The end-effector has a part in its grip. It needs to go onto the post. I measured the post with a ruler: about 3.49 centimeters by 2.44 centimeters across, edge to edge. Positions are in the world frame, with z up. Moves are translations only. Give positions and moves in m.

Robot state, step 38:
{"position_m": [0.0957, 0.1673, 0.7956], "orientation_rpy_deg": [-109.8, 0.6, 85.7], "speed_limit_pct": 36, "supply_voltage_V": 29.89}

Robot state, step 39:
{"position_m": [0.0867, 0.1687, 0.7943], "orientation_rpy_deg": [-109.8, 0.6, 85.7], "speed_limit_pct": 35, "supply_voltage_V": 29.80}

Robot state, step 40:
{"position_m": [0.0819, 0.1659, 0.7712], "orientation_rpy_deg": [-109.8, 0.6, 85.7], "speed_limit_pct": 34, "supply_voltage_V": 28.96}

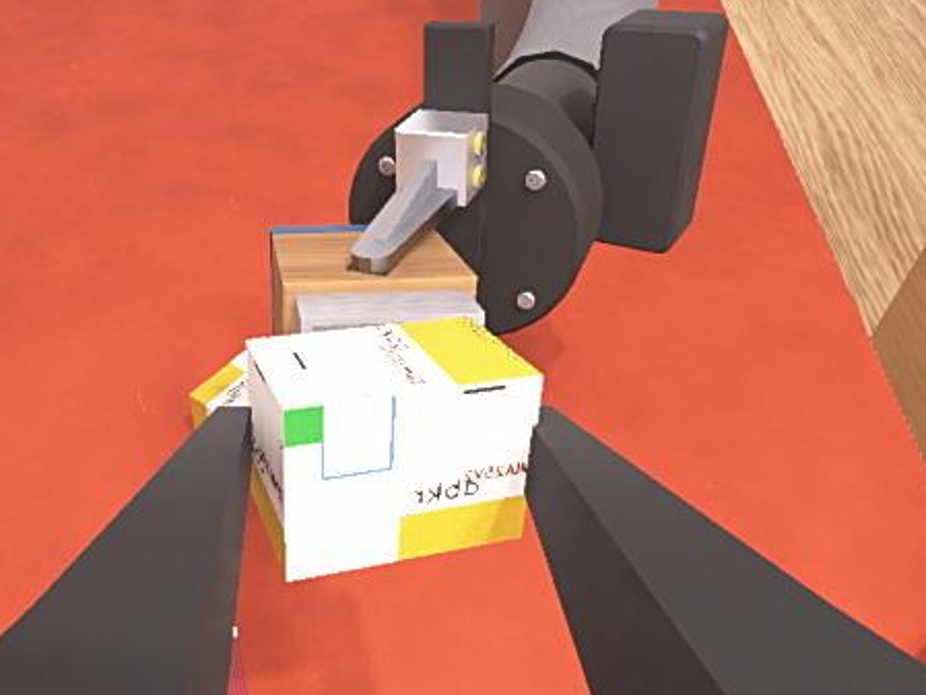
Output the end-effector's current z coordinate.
0.7712

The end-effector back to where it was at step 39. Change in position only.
[0.0048, 0.0028, 0.0231]
